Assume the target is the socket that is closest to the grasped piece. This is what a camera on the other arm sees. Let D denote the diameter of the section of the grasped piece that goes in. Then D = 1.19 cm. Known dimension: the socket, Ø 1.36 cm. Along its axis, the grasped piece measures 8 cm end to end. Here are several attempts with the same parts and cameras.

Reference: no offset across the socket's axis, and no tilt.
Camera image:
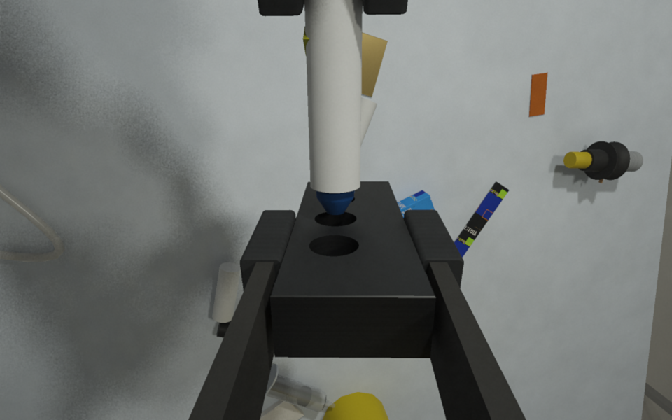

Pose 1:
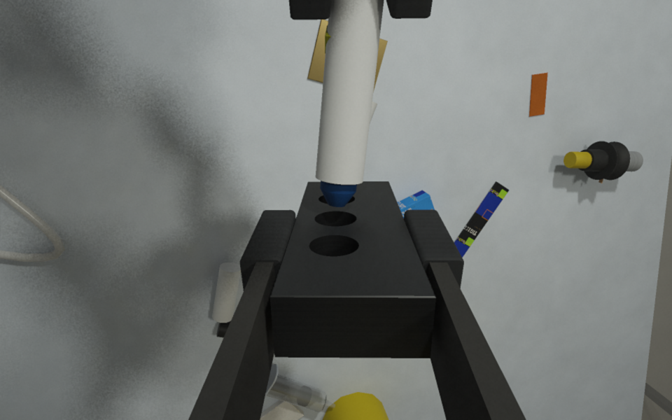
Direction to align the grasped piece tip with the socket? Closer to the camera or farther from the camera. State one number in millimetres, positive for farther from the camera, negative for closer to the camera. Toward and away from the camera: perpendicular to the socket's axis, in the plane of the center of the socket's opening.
-5.0

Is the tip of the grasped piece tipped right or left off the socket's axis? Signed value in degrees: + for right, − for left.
-6

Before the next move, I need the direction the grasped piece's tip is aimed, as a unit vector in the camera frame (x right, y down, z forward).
[-0.09, 0.95, 0.28]
